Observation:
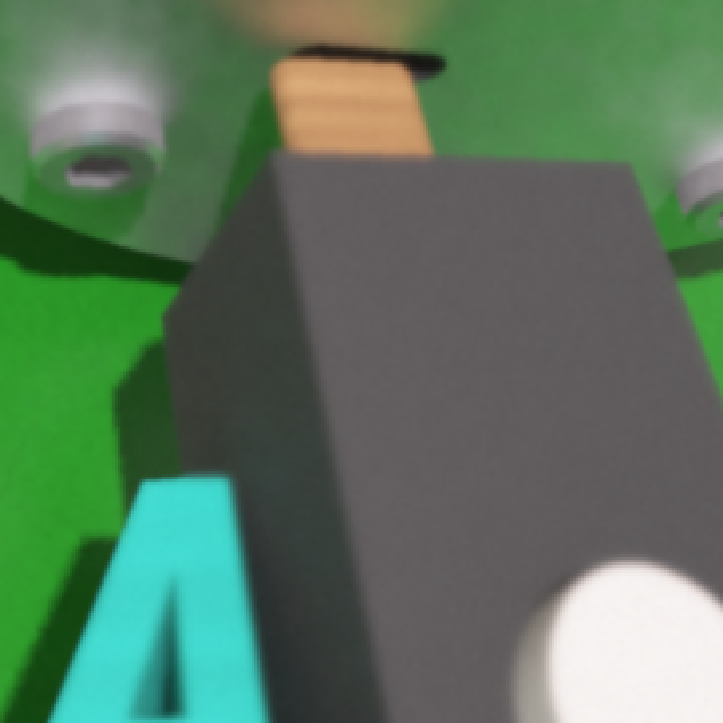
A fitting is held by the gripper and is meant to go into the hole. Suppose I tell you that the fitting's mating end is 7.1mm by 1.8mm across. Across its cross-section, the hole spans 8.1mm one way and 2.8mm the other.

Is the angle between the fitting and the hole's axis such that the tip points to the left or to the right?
left

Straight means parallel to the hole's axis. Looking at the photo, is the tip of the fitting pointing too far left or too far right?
It's pointing too far left.

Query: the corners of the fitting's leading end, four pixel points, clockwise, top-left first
(277, 57), (413, 65), (398, 85), (264, 79)

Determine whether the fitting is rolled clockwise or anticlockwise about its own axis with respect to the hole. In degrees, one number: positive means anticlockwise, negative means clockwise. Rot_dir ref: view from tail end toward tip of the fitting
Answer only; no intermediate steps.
0

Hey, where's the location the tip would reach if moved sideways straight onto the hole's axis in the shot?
(369, 74)

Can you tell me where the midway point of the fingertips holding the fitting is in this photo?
(466, 531)

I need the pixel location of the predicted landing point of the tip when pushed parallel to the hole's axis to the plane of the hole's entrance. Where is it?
(337, 61)

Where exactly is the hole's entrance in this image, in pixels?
(367, 63)

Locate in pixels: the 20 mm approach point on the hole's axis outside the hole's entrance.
(463, 517)

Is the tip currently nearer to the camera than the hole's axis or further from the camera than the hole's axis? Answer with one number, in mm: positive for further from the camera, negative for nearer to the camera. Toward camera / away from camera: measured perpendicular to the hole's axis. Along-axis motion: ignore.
-0.7

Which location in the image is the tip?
(339, 72)

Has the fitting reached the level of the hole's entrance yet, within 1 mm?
yes
